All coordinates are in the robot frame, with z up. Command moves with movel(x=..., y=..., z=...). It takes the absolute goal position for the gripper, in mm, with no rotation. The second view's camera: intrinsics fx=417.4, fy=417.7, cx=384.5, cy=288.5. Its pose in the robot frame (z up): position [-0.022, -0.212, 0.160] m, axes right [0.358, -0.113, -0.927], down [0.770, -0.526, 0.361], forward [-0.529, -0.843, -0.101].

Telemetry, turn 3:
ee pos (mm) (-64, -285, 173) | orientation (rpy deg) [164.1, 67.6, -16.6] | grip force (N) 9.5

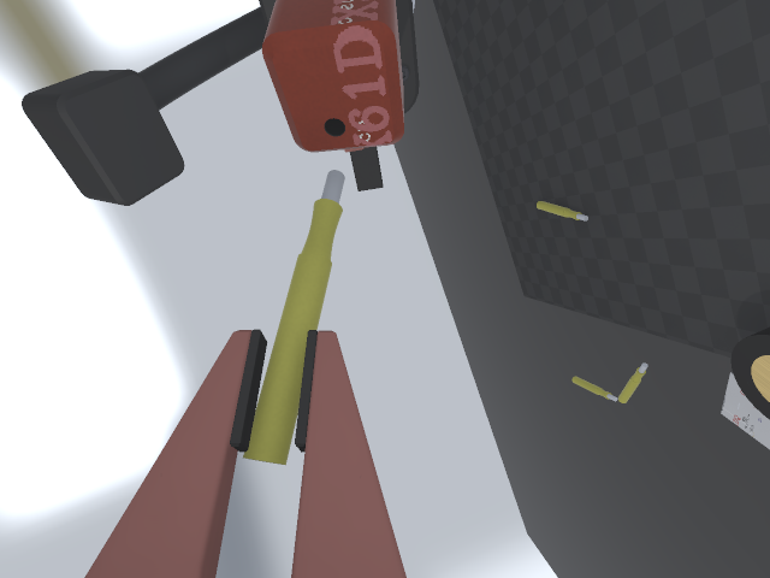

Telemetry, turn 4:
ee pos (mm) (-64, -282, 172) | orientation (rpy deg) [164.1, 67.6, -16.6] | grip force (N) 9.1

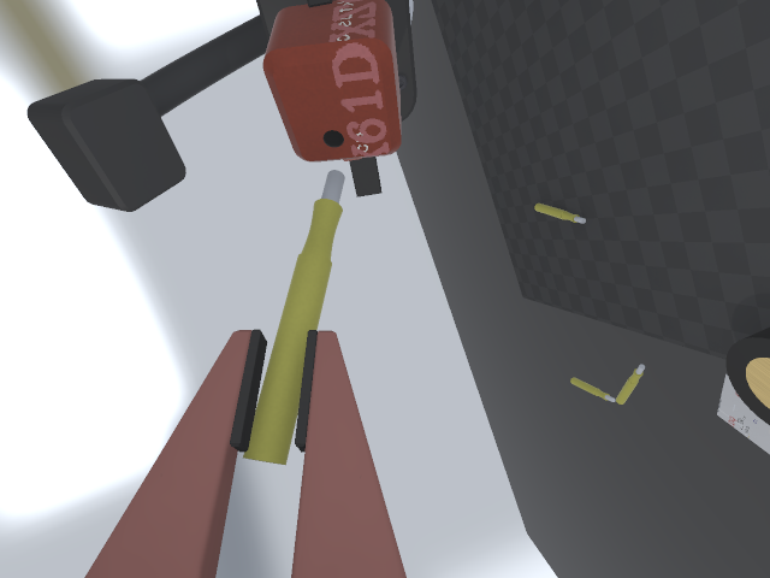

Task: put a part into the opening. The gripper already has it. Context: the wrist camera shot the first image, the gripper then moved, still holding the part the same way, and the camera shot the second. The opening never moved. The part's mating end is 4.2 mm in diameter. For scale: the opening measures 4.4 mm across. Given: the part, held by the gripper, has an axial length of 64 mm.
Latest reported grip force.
9.1 N
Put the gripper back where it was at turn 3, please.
movel(x=-64, y=-285, z=173)
